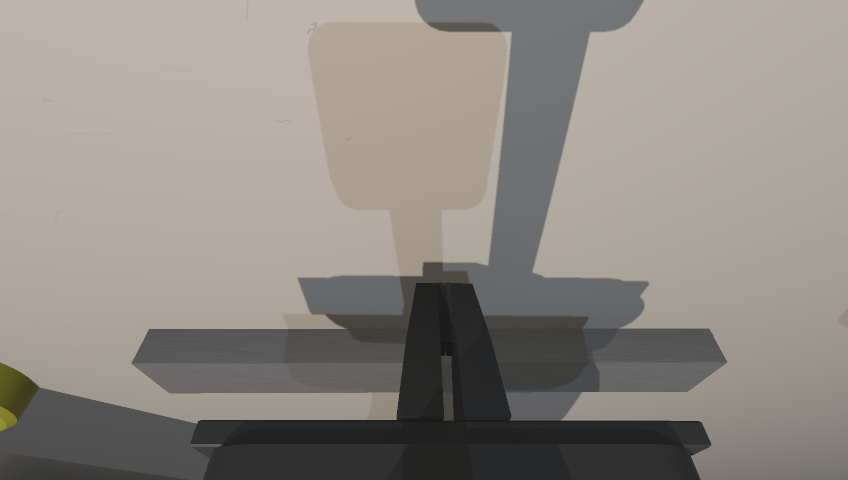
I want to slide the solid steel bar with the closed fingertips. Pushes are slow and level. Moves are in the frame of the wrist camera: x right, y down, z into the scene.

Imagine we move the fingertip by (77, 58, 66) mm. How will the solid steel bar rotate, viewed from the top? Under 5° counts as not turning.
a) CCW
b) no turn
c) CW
c

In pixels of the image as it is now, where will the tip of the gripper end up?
(587, 387)

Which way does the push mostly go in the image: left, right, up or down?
right

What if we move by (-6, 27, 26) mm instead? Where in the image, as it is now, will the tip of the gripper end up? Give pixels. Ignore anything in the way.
(424, 348)
